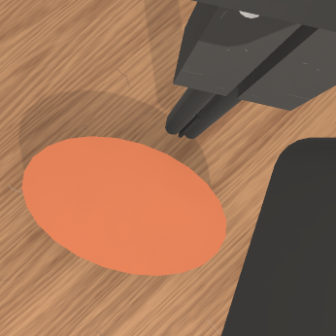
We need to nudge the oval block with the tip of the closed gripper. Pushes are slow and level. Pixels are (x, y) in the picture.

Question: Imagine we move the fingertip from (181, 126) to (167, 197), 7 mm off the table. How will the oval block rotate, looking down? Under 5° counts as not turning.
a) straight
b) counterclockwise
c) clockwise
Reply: c
